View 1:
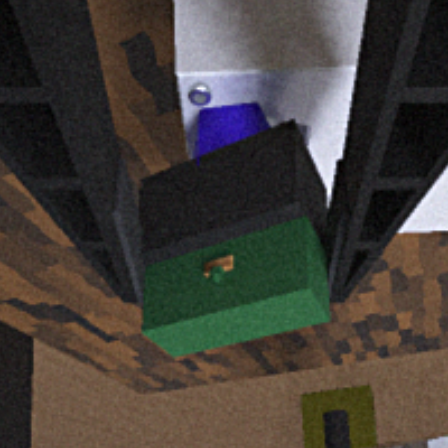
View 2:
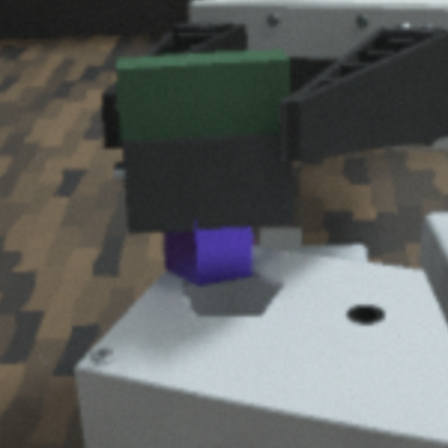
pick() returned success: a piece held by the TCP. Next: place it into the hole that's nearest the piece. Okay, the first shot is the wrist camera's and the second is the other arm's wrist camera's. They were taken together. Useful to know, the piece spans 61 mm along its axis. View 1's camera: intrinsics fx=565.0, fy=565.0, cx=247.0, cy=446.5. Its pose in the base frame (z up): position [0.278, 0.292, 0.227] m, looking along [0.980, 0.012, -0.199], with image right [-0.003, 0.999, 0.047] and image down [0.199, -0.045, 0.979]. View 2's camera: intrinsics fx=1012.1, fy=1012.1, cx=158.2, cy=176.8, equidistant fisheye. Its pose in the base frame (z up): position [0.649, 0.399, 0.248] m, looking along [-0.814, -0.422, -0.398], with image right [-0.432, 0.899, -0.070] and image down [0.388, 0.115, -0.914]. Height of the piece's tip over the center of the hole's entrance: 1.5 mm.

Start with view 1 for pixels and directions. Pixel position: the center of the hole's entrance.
(265, 151)

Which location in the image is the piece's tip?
(235, 137)

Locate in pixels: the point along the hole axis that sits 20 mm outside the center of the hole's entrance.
(269, 211)

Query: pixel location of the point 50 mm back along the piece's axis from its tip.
(234, 289)

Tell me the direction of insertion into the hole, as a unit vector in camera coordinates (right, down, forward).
[-0.05, -0.98, 0.20]

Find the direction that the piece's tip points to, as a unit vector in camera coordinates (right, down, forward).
[0.00, -0.95, 0.31]

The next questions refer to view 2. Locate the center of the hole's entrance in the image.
(231, 292)

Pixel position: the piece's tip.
(212, 269)

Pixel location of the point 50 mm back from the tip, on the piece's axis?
(203, 97)

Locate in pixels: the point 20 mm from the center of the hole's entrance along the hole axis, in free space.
(228, 227)

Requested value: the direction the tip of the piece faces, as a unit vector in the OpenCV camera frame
[0.06, 0.96, 0.29]

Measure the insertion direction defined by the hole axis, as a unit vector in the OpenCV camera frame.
[0.07, 0.91, 0.40]

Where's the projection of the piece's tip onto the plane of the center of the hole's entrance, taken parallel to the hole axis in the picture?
(212, 273)

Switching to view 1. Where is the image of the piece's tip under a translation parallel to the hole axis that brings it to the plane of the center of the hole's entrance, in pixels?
(234, 132)

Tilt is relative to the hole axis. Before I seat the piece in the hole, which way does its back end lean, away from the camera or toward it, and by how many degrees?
Toward the camera, by 6 degrees.

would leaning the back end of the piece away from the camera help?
yes

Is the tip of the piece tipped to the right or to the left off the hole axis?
right

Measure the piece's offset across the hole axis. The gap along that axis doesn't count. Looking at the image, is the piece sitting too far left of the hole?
Yes

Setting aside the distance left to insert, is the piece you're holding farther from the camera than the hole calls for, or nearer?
Nearer

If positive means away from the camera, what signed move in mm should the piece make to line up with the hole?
+8.5 mm

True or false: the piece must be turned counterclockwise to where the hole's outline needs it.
False

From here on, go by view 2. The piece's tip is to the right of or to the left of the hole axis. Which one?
left
